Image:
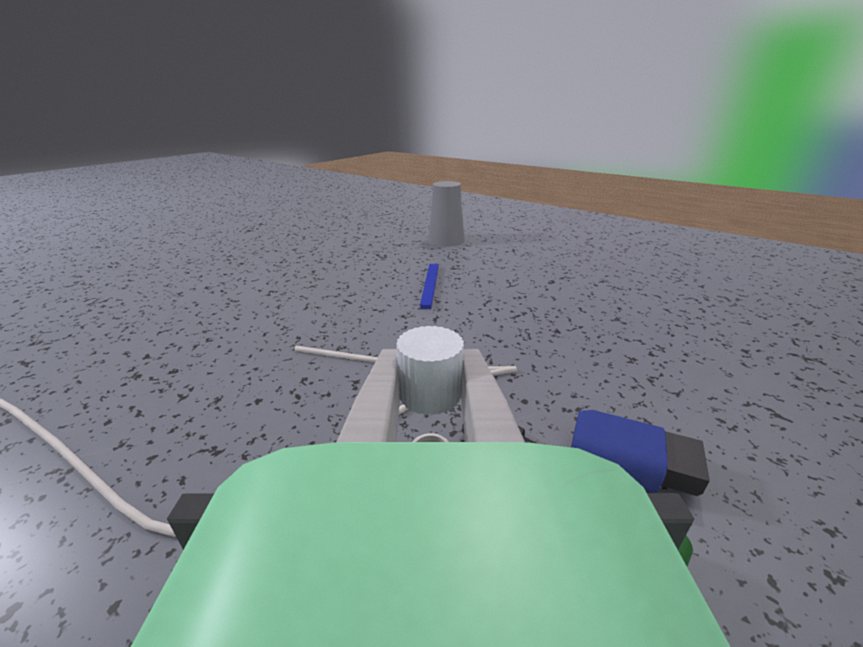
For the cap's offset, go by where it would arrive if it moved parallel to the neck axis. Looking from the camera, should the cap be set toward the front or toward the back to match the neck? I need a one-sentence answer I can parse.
It should be set toward the front.
